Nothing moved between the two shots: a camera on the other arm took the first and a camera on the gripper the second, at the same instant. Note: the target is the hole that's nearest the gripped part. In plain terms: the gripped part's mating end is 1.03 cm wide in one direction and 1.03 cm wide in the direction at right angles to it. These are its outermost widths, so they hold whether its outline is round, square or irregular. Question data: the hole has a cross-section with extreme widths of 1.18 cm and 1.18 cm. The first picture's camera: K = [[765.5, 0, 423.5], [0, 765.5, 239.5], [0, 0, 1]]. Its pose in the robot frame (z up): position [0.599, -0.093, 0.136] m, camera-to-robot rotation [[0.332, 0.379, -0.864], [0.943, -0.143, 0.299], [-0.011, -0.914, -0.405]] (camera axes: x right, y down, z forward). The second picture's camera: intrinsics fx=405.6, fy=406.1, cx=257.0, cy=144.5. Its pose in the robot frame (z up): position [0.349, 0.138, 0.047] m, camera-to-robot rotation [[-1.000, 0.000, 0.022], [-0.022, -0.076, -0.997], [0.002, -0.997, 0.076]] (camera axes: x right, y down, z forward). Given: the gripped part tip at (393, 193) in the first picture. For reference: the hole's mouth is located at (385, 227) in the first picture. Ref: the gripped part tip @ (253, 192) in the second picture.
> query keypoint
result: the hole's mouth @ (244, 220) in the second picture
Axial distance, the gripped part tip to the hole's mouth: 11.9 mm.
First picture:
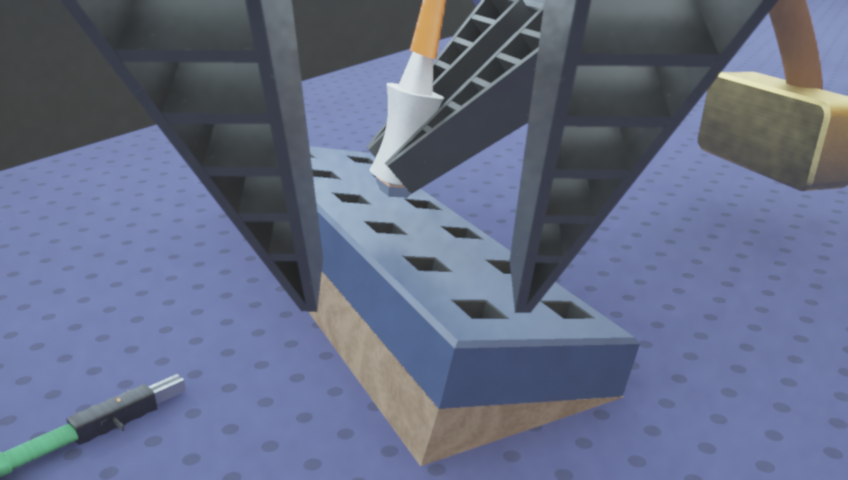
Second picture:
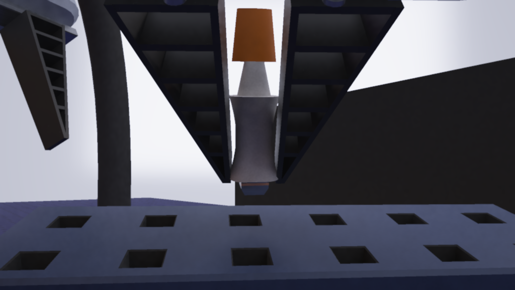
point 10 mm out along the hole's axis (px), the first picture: (391, 201)
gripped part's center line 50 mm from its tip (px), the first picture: (423, 52)
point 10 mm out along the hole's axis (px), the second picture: (245, 195)
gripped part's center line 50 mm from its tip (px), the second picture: (254, 60)
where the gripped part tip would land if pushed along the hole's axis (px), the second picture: (252, 221)
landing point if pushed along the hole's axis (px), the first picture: (386, 225)

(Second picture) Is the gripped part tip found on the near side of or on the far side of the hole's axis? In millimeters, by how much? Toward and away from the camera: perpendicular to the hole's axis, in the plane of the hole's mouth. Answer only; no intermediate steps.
near side, 1.5 mm

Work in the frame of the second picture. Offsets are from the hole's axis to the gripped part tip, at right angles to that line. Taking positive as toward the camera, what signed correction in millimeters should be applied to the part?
-1.5 mm

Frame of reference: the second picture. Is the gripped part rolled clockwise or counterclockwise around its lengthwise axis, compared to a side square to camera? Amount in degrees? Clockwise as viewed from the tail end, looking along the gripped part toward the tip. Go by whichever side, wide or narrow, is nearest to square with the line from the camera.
counterclockwise, 7°

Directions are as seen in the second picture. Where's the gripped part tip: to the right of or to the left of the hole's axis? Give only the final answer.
right

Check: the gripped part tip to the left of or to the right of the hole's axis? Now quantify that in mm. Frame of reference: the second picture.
right, 3.0 mm

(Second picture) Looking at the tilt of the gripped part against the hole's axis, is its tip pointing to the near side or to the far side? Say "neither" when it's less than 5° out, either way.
neither
